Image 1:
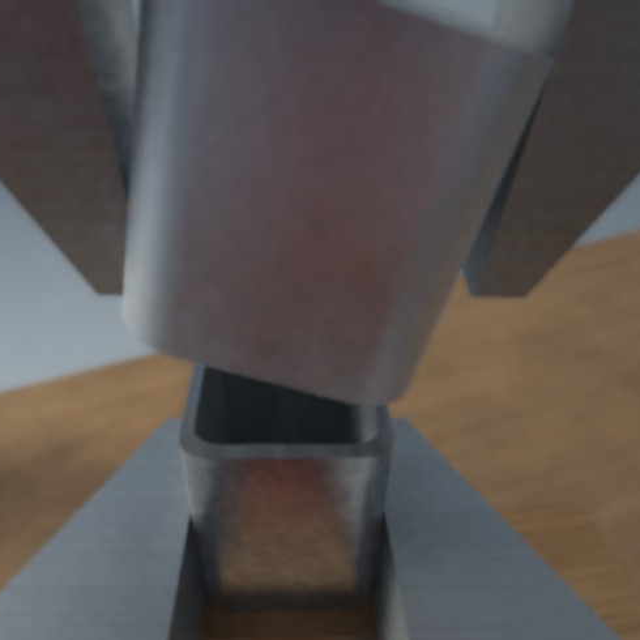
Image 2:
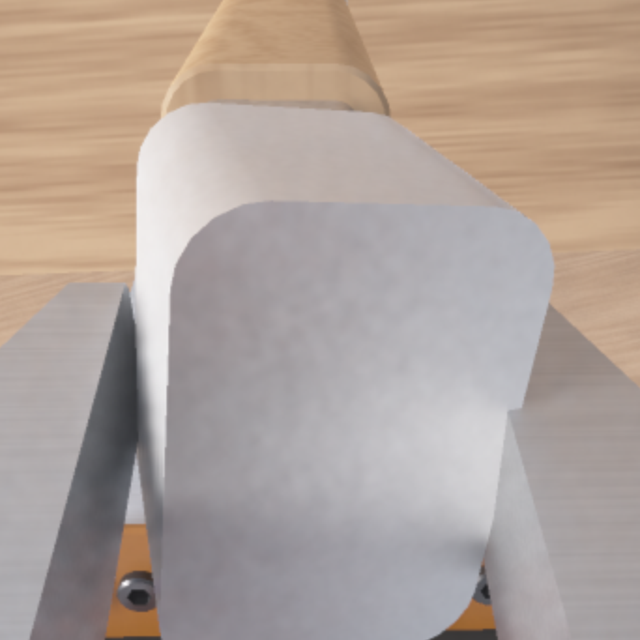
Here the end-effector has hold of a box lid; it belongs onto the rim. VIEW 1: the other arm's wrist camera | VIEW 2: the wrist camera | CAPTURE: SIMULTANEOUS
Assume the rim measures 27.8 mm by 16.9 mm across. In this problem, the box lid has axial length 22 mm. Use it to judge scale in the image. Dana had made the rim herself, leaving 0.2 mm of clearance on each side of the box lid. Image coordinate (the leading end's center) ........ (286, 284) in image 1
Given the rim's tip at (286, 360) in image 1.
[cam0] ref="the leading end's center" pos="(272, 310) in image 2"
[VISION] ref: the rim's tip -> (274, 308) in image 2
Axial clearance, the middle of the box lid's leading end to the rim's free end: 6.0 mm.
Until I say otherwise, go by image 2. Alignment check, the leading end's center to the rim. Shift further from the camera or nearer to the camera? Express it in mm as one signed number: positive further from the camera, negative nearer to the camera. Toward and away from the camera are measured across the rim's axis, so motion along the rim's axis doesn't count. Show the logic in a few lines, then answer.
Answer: Image 2: leading end at (272, 310), rim at (274, 308)
Image 1: leading end at (286, 284), rim at (286, 360)
Let g be the gap along the axis, d the offset away from image 2's camera, and s the offset to the right in image 2
s ≈ -0.2 mm
In image 2 it looks 0.1 mm out along the axis: 0.44 g + 0.9 d = 0.1
In image 1 it looks 6.6 mm out along the axis: 0.85 g - 0.52 d - 0.04 s = 6.6
Solving: g = 6.0 mm, d = -2.8 mm
Answer: +2.8

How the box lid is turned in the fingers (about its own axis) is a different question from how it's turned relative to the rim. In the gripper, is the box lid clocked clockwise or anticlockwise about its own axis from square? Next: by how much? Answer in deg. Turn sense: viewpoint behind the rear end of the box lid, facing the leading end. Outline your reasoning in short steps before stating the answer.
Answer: Across its leading end, its midline runs from (135, 311) to (396, 308)
Square in the fingers, that would run from (136, 325) to (398, 296)
So it's rolled about 6° clockwise
Answer: Clockwise, 6°

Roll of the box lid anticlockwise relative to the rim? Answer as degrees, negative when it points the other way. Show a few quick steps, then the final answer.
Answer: Across its leading end, its midline runs from (135, 311) to (396, 308)
Matched to the rim, that would run from (136, 325) to (398, 296)
So it's rolled about 6° clockwise
Answer: -6
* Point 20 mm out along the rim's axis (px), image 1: (284, 113)
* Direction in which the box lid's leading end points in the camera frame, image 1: [-0.26, 0.72, 0.64]
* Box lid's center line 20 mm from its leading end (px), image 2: (340, 450)
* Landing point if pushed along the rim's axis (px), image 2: (273, 279)
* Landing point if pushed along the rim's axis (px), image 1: (286, 344)

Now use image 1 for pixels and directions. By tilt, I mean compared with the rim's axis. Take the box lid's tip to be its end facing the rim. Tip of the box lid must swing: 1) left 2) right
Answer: 2

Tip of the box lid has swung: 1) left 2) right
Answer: 1
